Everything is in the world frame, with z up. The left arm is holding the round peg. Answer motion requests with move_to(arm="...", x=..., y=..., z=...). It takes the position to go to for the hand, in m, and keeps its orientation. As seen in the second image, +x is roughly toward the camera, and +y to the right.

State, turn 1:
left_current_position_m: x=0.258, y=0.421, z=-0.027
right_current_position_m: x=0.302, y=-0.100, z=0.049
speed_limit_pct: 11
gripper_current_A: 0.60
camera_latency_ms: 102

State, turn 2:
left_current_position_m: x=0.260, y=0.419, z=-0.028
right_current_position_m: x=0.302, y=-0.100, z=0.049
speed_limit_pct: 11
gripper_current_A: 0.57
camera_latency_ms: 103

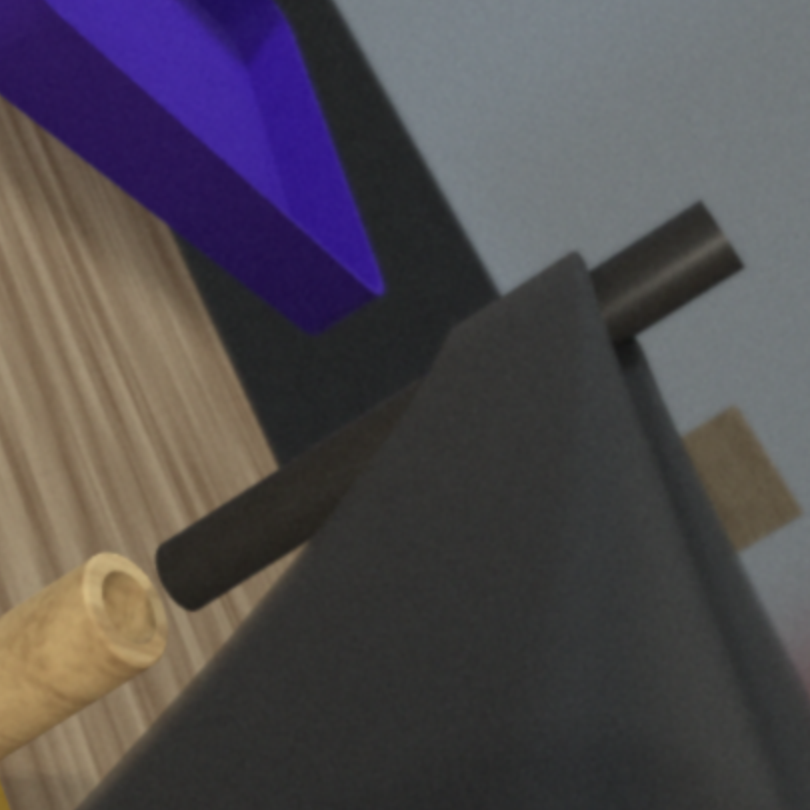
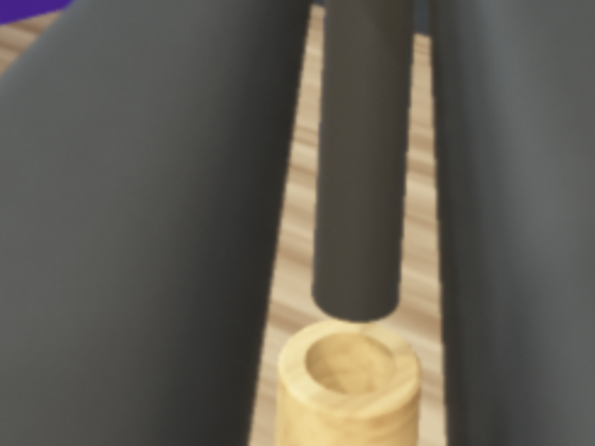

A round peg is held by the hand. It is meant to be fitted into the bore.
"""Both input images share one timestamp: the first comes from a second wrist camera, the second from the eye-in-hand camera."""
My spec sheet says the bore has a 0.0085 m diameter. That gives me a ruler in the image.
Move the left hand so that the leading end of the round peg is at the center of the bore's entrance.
move_to(arm="left", x=0.260, y=0.419, z=-0.035)
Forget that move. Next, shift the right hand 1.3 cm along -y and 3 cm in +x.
move_to(arm="right", x=0.332, y=-0.113, z=0.049)
